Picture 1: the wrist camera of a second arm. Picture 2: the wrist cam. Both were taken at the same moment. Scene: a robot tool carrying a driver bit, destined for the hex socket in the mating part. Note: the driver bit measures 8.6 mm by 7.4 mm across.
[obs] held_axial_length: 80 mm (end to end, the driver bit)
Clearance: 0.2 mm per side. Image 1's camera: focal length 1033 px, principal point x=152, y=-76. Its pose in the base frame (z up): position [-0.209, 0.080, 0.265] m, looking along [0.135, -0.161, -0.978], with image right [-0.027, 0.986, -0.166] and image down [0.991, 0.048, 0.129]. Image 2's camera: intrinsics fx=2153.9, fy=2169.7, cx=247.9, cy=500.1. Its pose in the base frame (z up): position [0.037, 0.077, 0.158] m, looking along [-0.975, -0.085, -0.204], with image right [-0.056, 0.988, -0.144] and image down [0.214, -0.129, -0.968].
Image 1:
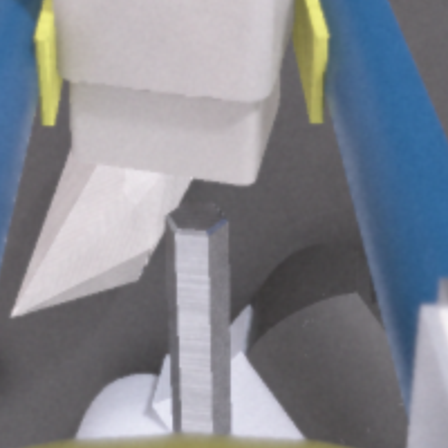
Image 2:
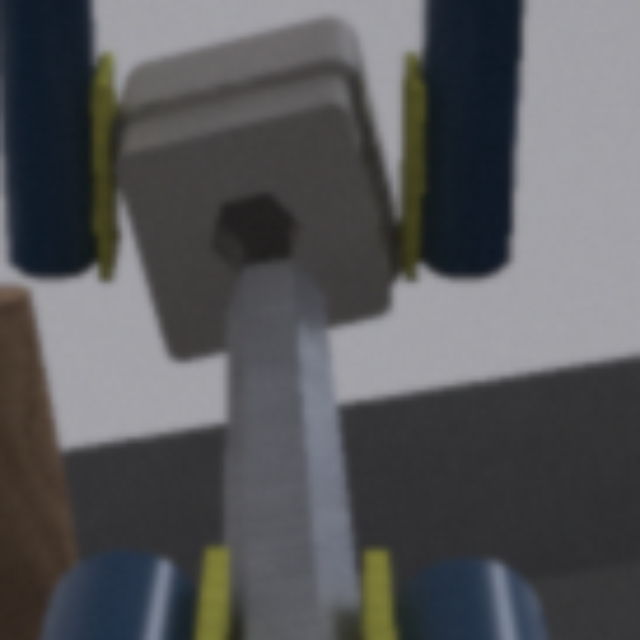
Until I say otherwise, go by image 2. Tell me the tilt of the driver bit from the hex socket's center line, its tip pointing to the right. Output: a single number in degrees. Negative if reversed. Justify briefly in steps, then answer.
Tip at x=275, y=301
50 mm back along its center line: x=286, y=530
If it were straight, that would be at x=265, y=547
The difference has a component of 20.3 px to the right
At about 14.89 px/mm, that's 20.3 / 14.89 = 1.4 mm
Its back end leans asin(1.4 / 50) = 2° that way, so its tip points to the left
Final answer: -2
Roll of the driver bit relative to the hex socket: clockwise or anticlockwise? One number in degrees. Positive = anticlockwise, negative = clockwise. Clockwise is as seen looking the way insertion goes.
-4
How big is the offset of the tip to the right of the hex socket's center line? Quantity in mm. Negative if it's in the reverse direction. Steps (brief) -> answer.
Tip at x=275, y=301, hex socket at x=255, y=236
Gap along the axis ≈ 14.2 mm
Pushed straight in, it lands at x=277, y=251
Its miss has a component of 22.9 px to the right
Scale that way ≈ 10.61 px/mm
Offset = 22.9 / 10.61 = 2.2 mm
Final answer: 2.2
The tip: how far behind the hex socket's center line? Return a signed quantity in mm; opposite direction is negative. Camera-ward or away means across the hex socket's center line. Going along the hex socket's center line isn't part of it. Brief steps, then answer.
Image 2: tip at x=275, y=301, hex socket at x=255, y=236
Image 1: tip at x=195, y=215, hex socket at x=180, y=127
Let g be the gap along the axis, d the offset away from image 2's camera, and s the offset to the right in image 2
s ≈ 2.2 mm
In image 2 it looks 5.5 mm out along the axis: 0.3 g + 0.95 d - 0.02 s = 5.5
In image 1 it looks 11.4 mm out along the axis: 0.86 g - 0.51 d - 0.03 s = 11.4
Solving: g = 14.1 mm, d = 1.4 mm
Final answer: 1.4
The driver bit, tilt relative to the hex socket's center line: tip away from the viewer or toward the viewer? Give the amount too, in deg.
away, 2 degrees
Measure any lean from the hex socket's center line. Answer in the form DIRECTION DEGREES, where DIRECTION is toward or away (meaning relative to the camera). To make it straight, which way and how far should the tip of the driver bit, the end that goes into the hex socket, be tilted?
toward 2
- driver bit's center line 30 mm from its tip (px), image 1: x=201, y=398
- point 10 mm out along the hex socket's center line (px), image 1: x=180, y=195
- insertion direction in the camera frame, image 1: [-0.01, -0.94, -0.34]
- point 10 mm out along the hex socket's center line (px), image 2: x=252, y=270
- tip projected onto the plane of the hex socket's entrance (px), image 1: x=196, y=121
